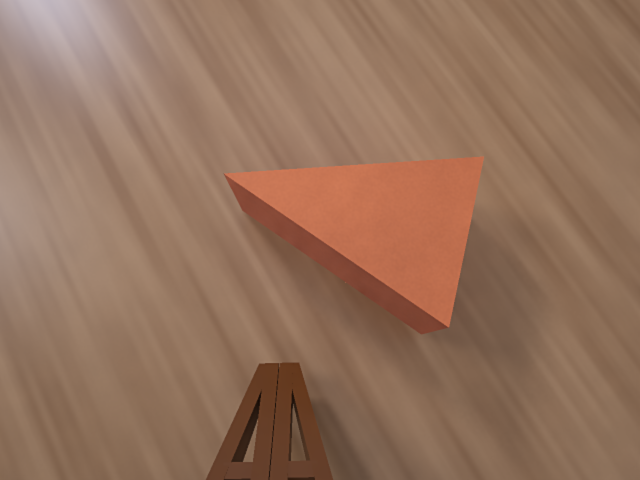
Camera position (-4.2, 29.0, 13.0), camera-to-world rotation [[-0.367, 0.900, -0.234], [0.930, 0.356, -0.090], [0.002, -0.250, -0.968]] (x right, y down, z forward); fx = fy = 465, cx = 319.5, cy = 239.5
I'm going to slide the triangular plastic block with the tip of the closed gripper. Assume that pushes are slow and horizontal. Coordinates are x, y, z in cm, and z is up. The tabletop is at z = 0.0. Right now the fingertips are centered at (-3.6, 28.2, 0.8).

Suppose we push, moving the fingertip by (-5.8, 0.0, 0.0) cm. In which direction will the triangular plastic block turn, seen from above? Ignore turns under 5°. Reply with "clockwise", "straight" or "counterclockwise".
clockwise

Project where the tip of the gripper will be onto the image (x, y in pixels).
(359, 172)

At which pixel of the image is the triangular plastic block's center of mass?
(376, 232)

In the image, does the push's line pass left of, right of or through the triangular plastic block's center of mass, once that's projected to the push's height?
Left of it

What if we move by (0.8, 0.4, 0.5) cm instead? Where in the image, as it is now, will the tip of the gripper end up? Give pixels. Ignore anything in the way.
(279, 405)

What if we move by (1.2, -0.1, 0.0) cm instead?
(255, 411)

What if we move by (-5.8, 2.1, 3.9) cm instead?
(471, 131)

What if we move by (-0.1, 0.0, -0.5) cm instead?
(282, 364)
